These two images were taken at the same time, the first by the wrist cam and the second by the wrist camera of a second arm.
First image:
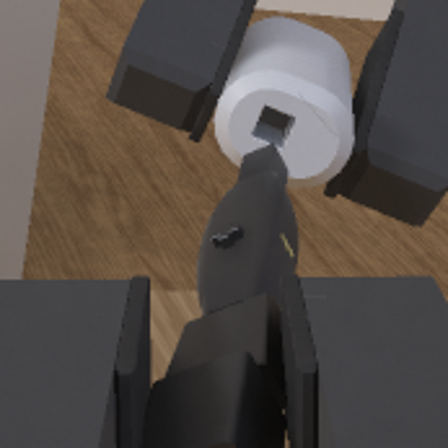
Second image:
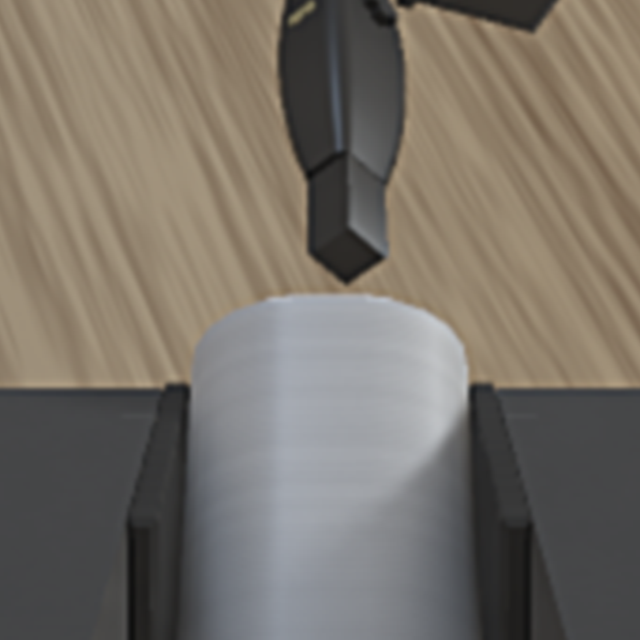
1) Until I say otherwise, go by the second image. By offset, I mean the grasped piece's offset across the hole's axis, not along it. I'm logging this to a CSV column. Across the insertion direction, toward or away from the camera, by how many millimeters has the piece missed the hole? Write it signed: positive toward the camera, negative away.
-2.0

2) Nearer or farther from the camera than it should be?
farther

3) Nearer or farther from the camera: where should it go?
nearer

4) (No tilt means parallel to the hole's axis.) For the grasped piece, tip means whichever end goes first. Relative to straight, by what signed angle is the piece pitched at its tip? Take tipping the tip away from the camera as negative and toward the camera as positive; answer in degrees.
+8°

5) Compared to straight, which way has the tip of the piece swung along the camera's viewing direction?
Toward the camera
